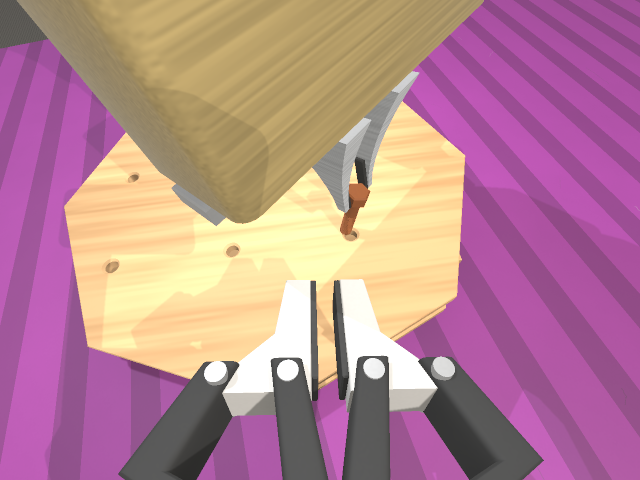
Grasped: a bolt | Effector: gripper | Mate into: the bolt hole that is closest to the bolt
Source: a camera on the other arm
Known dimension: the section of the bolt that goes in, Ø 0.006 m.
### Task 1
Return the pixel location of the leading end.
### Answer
[345, 230]
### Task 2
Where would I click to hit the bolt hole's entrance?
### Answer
[350, 234]
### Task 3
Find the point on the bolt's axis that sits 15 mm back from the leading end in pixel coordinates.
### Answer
[351, 211]
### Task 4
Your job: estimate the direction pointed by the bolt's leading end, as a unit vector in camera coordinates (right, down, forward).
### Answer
[-0.11, 0.53, 0.84]
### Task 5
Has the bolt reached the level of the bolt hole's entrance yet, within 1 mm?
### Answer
yes
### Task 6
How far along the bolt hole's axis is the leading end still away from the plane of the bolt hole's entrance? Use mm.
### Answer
0.6 mm
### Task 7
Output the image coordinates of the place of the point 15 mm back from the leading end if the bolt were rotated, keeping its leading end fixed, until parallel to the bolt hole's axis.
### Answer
[346, 212]
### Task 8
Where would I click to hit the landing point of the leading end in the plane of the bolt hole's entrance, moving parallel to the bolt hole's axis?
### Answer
[345, 230]
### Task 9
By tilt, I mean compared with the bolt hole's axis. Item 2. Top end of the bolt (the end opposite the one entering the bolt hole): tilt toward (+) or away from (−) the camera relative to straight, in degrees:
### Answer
-3°
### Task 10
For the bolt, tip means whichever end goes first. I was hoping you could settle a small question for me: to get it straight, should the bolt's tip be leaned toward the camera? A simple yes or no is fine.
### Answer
No
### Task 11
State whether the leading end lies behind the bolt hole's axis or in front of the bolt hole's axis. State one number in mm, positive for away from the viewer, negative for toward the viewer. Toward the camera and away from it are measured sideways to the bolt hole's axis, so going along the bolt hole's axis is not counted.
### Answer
+1.9
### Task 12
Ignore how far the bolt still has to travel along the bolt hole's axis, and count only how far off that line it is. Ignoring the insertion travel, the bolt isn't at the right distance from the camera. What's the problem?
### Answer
It's too far from the camera.
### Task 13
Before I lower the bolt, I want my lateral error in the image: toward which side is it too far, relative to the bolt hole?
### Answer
The left.
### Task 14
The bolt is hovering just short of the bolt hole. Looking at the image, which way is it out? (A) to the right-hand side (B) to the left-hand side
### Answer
B
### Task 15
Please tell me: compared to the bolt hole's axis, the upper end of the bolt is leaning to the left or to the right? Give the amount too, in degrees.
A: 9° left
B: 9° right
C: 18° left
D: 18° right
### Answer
B
